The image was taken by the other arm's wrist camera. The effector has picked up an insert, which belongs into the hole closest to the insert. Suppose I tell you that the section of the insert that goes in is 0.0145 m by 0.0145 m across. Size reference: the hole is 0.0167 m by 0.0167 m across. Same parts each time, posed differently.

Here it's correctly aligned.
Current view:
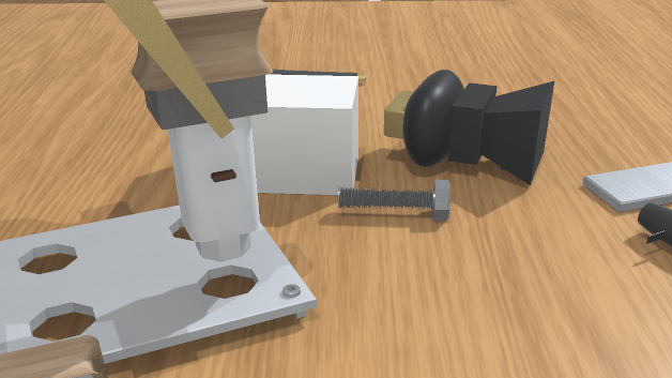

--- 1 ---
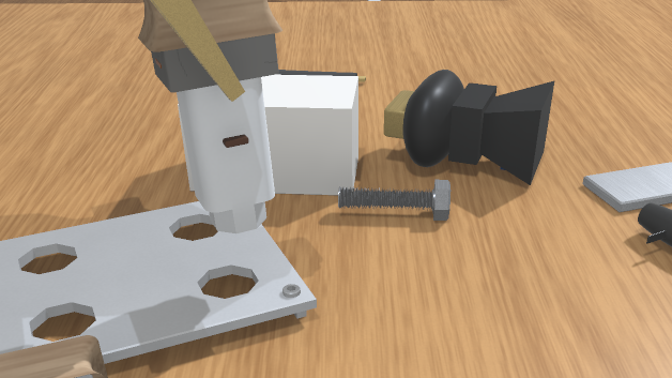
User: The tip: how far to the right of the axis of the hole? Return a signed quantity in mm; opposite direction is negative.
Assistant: 5.0
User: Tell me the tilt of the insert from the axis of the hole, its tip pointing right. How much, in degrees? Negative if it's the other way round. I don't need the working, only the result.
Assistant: 2
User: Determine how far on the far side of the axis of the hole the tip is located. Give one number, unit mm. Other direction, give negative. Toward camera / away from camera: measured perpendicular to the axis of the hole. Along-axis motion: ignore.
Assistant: -1.1
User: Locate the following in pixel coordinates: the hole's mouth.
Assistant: (228, 281)
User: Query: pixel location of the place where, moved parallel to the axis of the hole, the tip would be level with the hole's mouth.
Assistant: (245, 281)
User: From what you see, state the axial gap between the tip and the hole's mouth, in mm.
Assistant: 20.2
